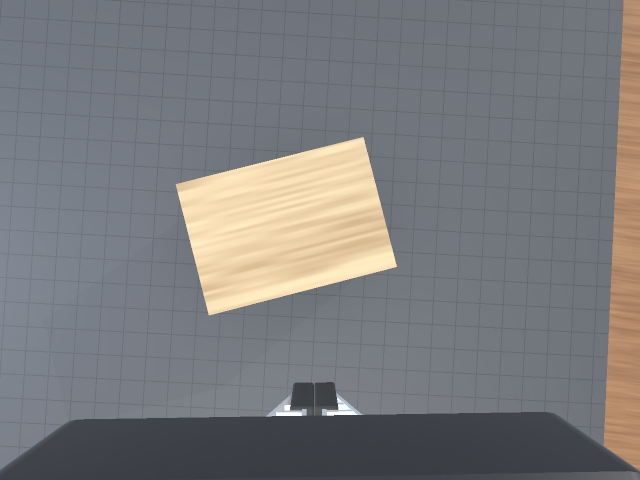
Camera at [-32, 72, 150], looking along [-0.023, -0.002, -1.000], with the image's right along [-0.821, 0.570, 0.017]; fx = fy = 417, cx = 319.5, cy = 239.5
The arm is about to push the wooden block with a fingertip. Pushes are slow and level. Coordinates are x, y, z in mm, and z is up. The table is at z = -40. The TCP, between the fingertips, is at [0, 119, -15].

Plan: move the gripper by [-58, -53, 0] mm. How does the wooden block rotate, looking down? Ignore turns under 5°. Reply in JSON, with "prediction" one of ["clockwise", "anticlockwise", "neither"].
{"prediction": "anticlockwise"}

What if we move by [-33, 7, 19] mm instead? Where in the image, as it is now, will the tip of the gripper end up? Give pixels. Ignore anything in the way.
[404, 371]

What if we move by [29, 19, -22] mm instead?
[284, 447]

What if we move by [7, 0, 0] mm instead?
[298, 402]

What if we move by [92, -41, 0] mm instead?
[59, 442]
